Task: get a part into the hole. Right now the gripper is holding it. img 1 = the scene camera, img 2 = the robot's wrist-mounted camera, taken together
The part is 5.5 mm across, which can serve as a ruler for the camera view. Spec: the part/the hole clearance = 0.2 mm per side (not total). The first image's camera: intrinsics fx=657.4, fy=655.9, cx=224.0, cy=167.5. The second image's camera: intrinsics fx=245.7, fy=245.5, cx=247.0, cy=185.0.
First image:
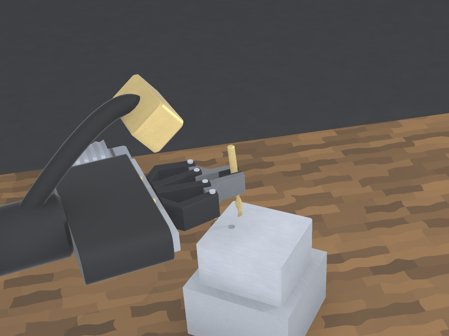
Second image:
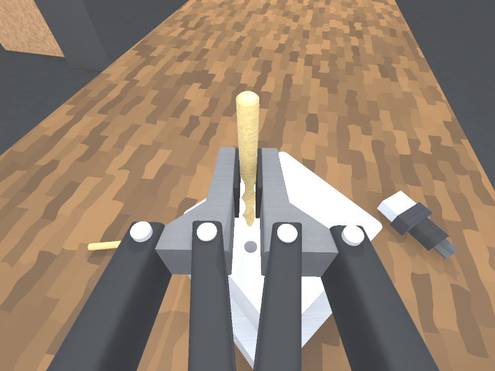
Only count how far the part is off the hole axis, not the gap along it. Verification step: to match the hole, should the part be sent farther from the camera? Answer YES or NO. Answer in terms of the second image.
NO
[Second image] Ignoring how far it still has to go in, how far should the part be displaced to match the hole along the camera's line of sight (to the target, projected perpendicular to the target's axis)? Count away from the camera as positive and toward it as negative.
-8.5 mm
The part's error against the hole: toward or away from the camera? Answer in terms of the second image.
Away
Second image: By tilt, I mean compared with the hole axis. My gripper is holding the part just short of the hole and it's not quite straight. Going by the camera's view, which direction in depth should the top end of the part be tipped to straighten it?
Away from the camera
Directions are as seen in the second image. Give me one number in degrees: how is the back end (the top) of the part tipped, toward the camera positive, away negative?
+4°
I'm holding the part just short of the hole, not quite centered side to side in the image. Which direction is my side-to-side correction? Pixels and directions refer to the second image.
Rightward.
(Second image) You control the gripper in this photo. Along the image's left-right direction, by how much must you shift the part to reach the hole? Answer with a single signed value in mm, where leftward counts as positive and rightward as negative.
-1.3 mm
